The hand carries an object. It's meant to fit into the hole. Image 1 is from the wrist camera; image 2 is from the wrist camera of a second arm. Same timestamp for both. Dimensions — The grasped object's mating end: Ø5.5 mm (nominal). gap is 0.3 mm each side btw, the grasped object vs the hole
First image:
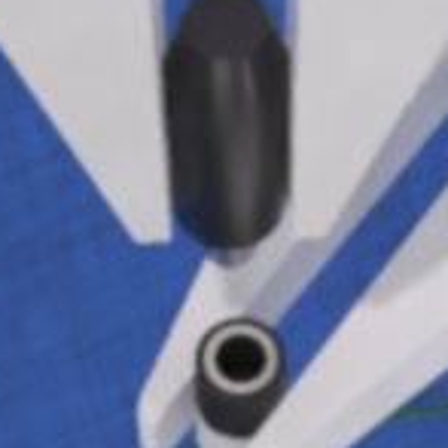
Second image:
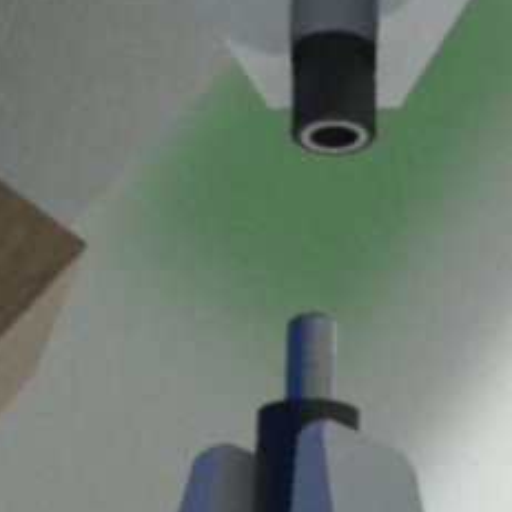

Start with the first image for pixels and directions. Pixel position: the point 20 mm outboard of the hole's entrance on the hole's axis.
(242, 286)

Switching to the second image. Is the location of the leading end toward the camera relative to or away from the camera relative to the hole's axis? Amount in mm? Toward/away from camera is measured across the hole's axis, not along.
1.4 mm toward

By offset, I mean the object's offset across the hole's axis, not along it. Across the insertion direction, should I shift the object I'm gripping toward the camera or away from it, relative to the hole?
I should shift it away from the camera.

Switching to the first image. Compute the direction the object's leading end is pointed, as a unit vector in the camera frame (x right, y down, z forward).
[-0.02, 0.46, 0.89]

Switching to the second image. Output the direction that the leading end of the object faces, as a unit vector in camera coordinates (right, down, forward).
[0.00, -0.87, 0.50]

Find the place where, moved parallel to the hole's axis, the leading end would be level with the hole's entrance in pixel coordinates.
(312, 131)

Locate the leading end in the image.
(311, 318)

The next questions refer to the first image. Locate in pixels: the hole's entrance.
(240, 358)

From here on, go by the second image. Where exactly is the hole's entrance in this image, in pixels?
(334, 136)

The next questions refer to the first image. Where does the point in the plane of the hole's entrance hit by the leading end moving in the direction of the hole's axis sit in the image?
(229, 336)

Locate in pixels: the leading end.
(230, 247)

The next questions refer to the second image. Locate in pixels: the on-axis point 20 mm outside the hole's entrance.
(334, 291)
